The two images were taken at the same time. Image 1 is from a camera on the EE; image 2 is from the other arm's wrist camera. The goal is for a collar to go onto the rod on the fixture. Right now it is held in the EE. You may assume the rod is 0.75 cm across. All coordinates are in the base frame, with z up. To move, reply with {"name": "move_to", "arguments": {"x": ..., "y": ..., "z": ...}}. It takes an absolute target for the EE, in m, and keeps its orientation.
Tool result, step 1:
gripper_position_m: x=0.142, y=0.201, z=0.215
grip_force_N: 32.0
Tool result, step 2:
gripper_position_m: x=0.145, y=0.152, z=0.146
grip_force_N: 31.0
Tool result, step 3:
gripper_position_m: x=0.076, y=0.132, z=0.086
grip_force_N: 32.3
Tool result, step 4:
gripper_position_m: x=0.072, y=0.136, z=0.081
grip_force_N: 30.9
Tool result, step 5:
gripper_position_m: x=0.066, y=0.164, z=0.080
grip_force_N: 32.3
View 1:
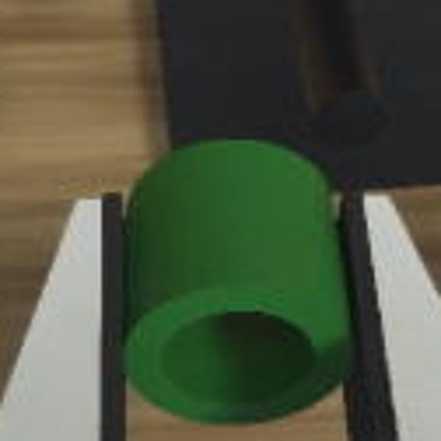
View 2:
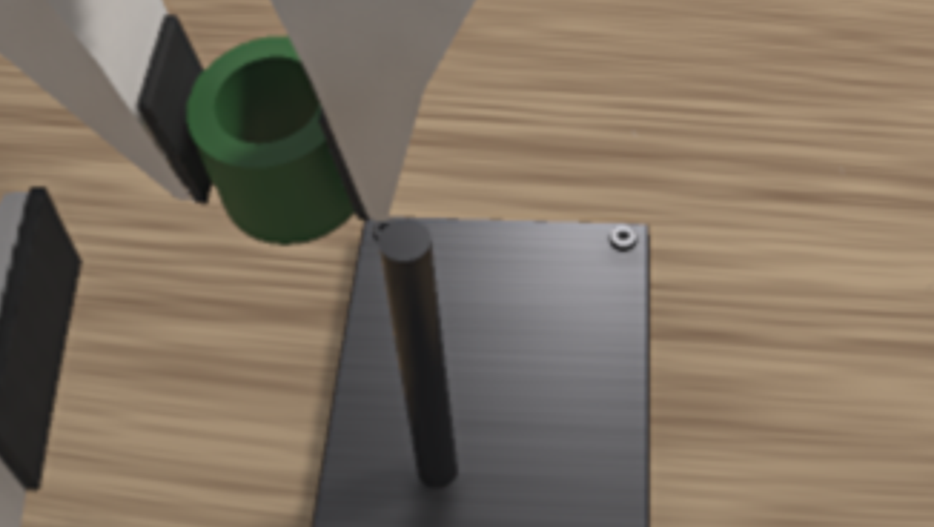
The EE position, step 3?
x=0.076, y=0.132, z=0.086
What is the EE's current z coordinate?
0.080 m
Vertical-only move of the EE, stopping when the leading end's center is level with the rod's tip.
{"name": "move_to", "arguments": {"x": 0.066, "y": 0.164, "z": 0.067}}
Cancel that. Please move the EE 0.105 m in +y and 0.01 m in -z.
{"name": "move_to", "arguments": {"x": 0.066, "y": 0.269, "z": 0.070}}
